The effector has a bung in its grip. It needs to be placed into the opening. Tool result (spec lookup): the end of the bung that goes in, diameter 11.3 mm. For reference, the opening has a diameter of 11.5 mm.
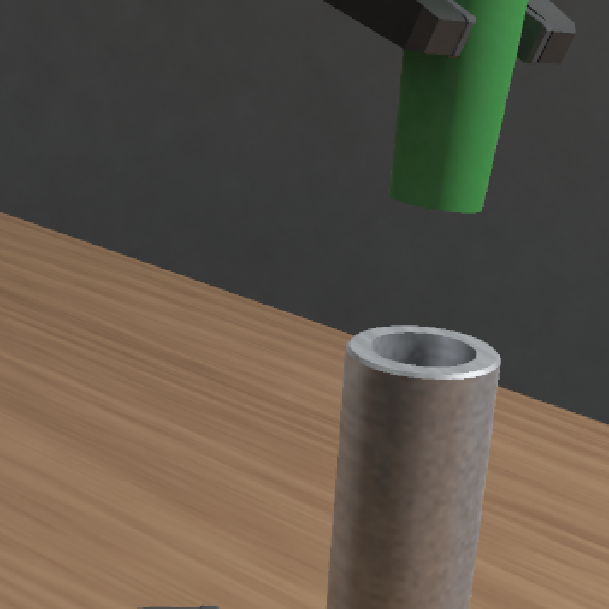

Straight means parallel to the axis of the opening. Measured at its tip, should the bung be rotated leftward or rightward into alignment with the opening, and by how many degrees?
Rightward, 4°
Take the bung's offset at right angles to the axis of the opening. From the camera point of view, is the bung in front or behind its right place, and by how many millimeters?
In front, 1 mm
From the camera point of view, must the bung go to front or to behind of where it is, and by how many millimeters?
To behind, 1 mm
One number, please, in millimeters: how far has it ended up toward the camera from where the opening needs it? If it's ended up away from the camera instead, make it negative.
+1 mm
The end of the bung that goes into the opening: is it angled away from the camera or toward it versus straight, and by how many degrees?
Toward the camera, 5°
